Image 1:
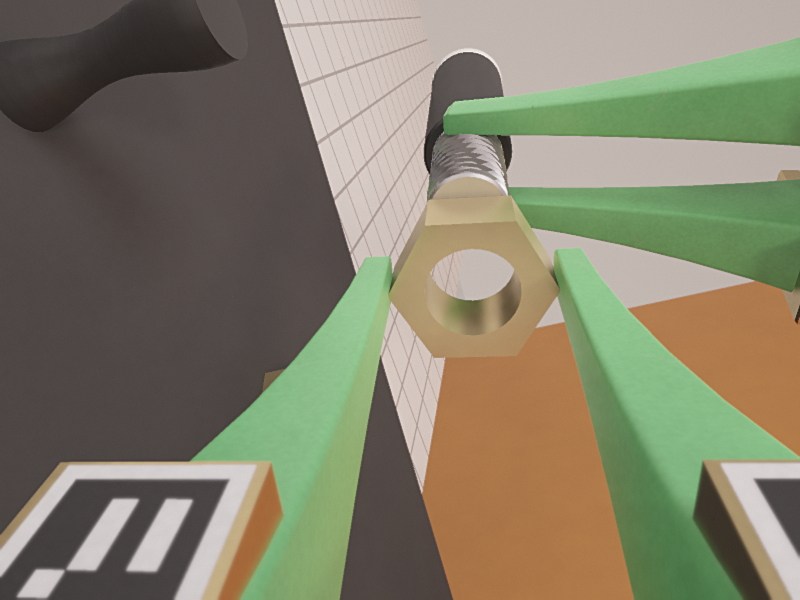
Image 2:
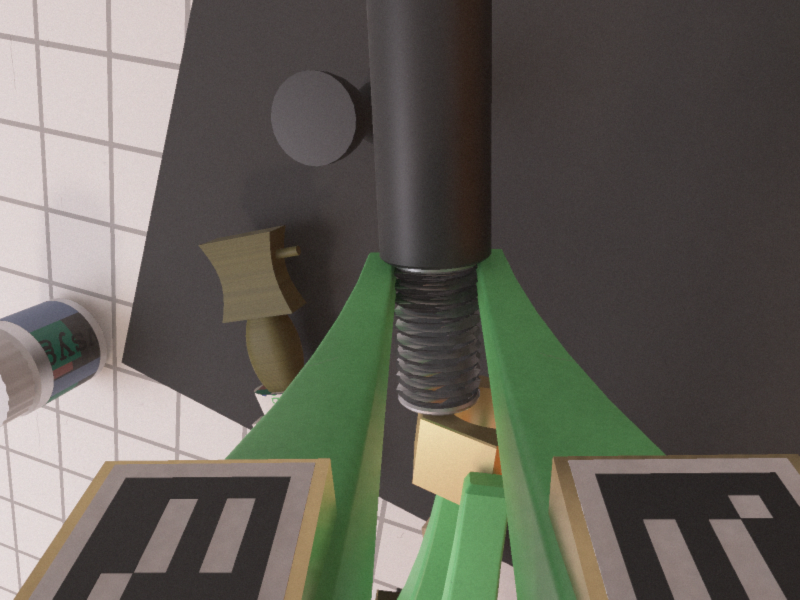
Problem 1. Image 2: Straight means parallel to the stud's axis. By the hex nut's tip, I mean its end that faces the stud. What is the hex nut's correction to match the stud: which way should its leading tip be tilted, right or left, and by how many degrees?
Left, 8 degrees
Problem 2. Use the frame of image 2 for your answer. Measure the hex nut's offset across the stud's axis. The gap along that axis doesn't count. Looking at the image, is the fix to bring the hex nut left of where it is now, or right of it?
The fix is to bring it left.
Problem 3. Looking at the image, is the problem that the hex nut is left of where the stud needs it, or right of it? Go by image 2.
It's right of it.
